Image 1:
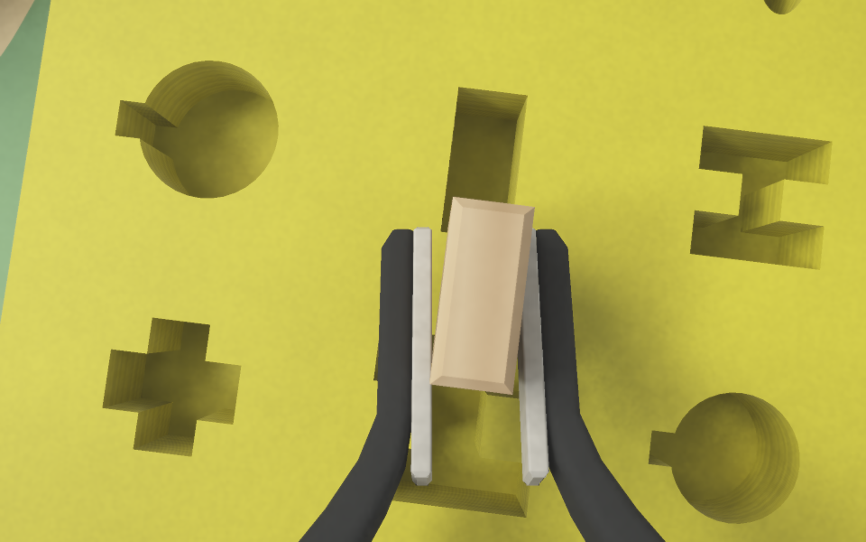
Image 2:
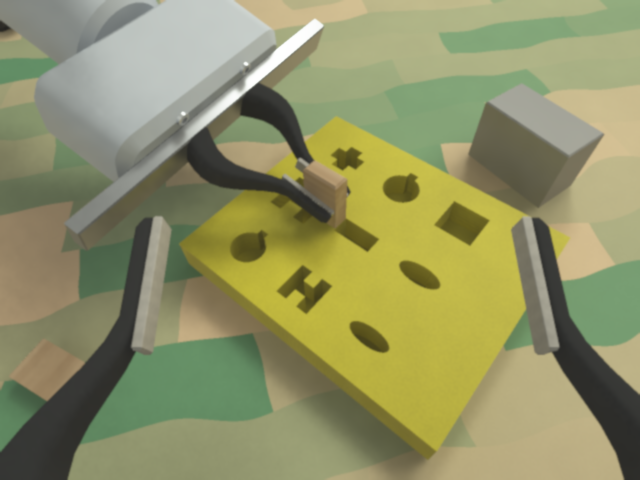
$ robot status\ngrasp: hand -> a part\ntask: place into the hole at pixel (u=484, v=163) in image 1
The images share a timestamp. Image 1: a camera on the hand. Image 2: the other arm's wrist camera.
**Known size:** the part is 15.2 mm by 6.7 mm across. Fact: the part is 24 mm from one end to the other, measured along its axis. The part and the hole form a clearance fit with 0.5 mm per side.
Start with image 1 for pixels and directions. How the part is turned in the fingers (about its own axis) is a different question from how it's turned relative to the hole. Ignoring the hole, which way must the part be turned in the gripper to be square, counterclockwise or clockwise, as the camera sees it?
It must be turned counterclockwise in the gripper.
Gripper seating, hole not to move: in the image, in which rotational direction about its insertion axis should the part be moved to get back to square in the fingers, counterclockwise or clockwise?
Counterclockwise
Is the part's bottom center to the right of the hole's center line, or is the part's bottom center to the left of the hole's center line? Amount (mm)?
2 mm left
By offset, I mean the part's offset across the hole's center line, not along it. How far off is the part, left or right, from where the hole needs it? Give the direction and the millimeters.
2 mm left
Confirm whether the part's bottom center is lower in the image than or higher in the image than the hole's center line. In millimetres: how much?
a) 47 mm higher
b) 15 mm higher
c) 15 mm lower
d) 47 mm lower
c
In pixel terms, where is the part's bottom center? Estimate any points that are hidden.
(469, 301)
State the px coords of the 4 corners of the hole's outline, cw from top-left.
(458, 86), (527, 95), (510, 240), (440, 231)
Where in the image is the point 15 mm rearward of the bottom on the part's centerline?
(477, 297)
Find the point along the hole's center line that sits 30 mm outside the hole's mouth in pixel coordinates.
(510, 83)
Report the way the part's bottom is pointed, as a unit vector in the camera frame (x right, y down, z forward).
[0.00, 0.06, 1.00]
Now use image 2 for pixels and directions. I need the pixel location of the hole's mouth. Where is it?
(356, 234)
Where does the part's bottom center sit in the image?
(325, 215)
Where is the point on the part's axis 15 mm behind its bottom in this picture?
(325, 189)
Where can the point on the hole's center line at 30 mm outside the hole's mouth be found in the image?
(360, 180)
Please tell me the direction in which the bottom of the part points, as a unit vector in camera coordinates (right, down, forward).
[0.02, 0.58, 0.81]
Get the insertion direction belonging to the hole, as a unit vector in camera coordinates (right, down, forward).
[0.02, 0.58, 0.81]
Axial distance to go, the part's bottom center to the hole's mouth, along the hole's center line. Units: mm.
0 mm
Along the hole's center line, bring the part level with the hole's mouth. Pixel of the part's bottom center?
(325, 215)
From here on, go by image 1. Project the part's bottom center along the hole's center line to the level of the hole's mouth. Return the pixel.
(469, 301)
